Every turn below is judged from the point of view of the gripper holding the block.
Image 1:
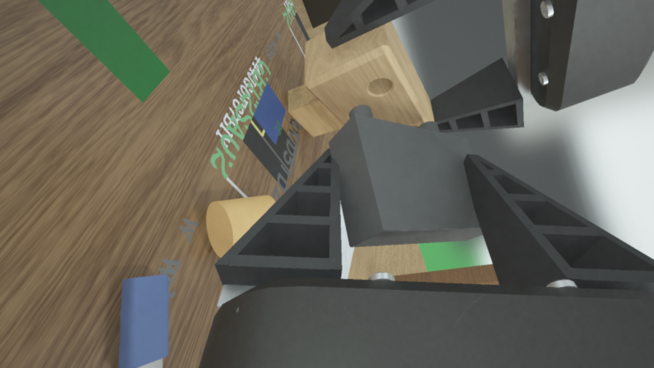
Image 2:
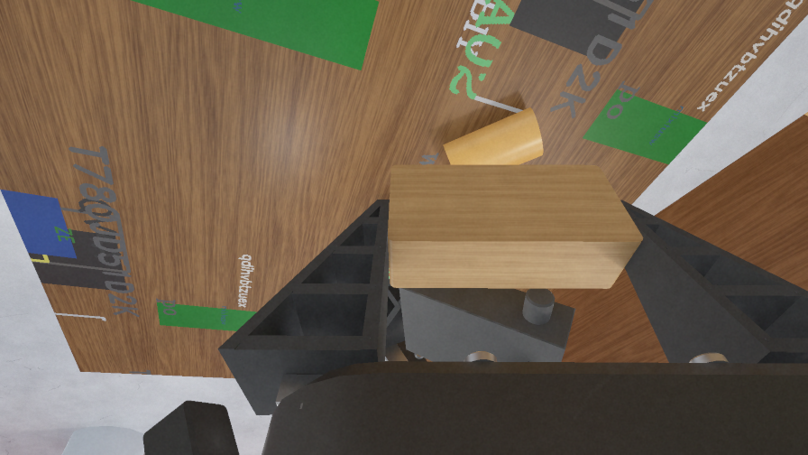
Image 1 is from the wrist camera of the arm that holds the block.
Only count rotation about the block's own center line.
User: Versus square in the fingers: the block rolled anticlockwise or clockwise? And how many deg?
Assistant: 27.8° clockwise
